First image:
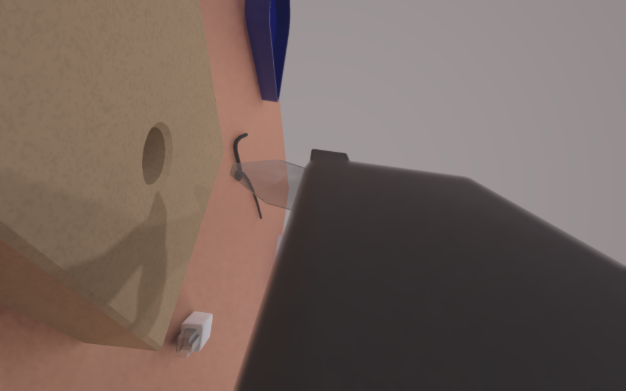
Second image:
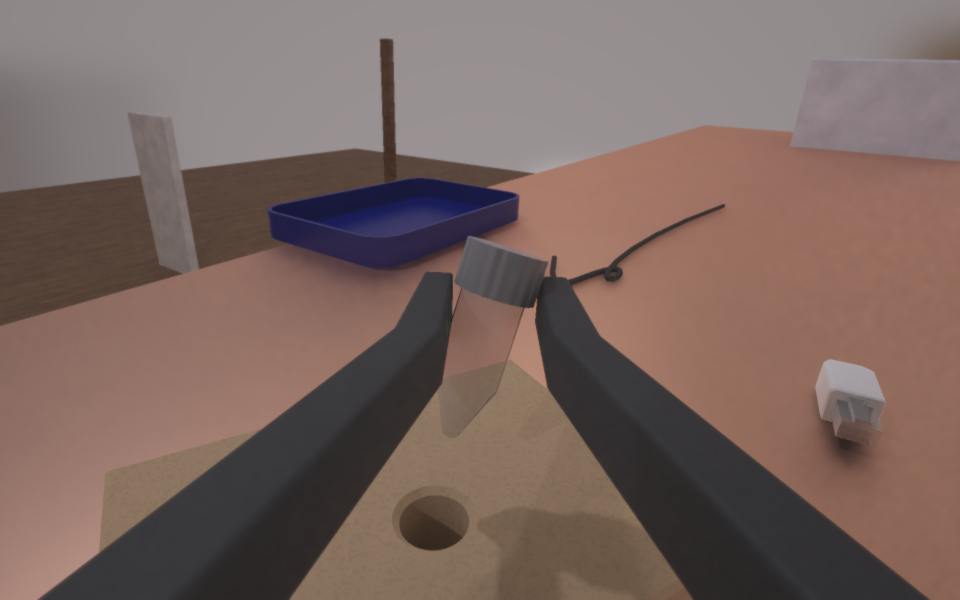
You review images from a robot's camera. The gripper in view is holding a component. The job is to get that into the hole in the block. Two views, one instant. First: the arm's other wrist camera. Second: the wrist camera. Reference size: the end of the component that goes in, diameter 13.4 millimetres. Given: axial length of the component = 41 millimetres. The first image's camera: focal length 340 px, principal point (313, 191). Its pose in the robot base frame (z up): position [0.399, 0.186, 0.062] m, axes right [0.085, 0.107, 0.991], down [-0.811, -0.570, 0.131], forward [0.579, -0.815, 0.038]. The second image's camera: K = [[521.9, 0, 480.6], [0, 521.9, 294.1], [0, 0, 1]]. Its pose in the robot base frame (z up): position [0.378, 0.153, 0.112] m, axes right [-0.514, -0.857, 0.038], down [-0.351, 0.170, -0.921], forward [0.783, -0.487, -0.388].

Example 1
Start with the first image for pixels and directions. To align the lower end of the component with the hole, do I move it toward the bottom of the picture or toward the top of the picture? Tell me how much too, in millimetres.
1 mm up

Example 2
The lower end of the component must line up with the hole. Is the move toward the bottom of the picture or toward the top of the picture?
up

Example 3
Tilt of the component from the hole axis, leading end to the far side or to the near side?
near side

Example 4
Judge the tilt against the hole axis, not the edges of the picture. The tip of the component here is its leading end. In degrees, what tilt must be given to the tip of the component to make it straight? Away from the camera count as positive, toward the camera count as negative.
+18°

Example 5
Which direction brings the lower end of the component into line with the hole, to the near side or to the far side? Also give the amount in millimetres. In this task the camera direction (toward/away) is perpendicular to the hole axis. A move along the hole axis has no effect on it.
6 mm to the near side
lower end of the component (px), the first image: (231, 169)
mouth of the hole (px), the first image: (158, 156)
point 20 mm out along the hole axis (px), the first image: (235, 167)
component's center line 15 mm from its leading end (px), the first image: (281, 184)
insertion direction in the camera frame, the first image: [-0.99, -0.13, -0.04]
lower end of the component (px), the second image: (449, 433)
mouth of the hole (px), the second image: (434, 515)
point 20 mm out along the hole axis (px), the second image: (434, 439)
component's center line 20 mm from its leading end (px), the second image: (477, 345)
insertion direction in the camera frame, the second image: [-0.04, 0.92, 0.39]
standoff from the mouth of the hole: 18 mm
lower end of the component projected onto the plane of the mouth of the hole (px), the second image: (448, 499)
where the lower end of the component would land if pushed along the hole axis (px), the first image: (167, 160)

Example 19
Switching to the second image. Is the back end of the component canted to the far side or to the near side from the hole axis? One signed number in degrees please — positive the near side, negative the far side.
-13

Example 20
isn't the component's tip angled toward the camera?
yes

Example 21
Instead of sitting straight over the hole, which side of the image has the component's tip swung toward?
Left

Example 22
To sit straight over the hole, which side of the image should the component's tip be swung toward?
Right
